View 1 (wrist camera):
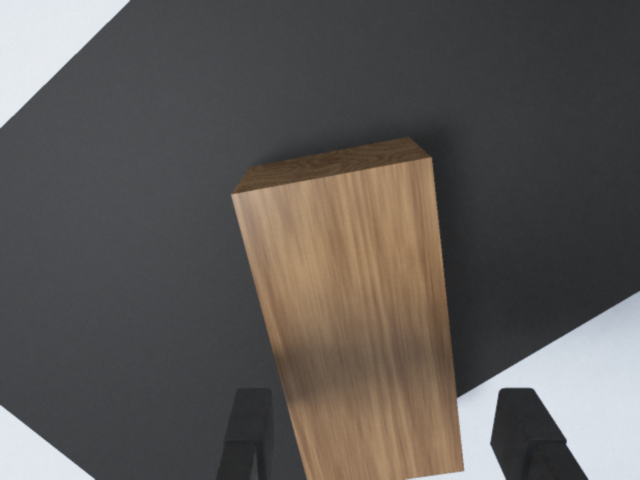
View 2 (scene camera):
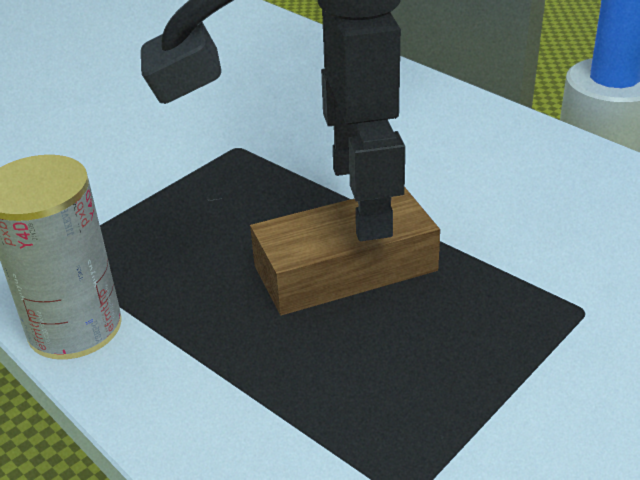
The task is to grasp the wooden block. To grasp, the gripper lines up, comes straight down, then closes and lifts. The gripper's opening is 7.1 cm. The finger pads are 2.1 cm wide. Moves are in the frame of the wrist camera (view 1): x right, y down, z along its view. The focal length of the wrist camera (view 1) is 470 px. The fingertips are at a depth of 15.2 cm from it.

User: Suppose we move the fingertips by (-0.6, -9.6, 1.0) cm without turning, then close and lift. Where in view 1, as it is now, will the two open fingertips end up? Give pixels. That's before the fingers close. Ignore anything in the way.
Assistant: (257, 127) and (464, 127)

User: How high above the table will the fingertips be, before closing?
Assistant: 1.2 cm

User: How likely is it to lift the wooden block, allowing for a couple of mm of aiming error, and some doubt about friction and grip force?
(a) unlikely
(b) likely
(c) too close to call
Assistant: a

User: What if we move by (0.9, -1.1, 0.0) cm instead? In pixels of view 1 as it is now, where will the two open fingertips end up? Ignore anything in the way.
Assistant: (302, 384) and (522, 383)
